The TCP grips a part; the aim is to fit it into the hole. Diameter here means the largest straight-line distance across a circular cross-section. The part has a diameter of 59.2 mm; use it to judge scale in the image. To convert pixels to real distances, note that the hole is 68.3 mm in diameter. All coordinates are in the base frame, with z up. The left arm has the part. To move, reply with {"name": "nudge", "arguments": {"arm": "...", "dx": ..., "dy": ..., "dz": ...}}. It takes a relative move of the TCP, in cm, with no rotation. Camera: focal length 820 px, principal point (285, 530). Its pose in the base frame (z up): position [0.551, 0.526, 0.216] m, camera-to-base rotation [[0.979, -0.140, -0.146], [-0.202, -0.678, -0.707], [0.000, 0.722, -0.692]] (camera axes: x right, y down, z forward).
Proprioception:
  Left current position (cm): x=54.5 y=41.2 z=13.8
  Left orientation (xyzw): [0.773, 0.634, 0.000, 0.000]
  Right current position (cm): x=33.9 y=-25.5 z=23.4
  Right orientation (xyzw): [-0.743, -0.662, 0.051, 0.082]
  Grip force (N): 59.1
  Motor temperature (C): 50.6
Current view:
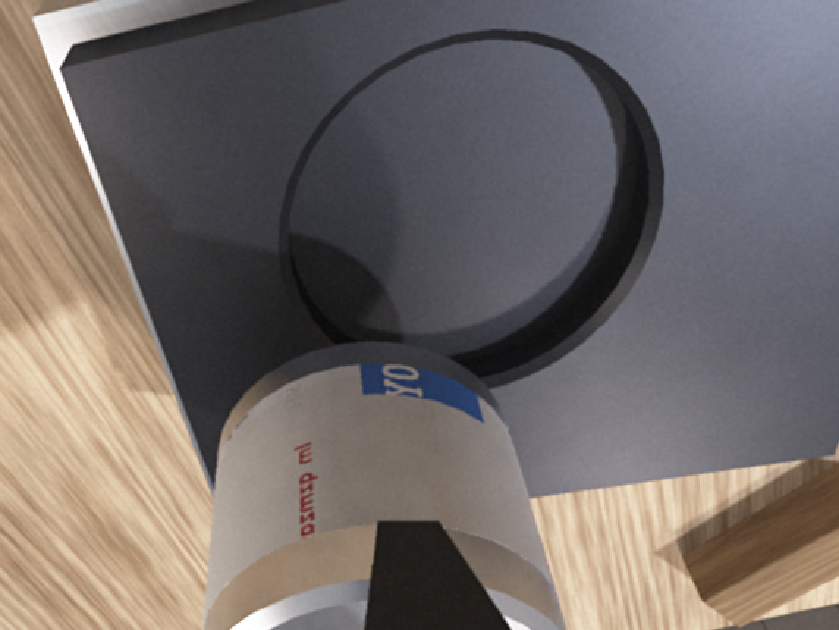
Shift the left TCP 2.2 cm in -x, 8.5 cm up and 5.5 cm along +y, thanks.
{"name": "nudge", "arguments": {"arm": "left", "dx": -2.2, "dy": 5.5, "dz": 8.5}}
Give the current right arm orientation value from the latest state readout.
[-0.743, -0.662, 0.051, 0.082]
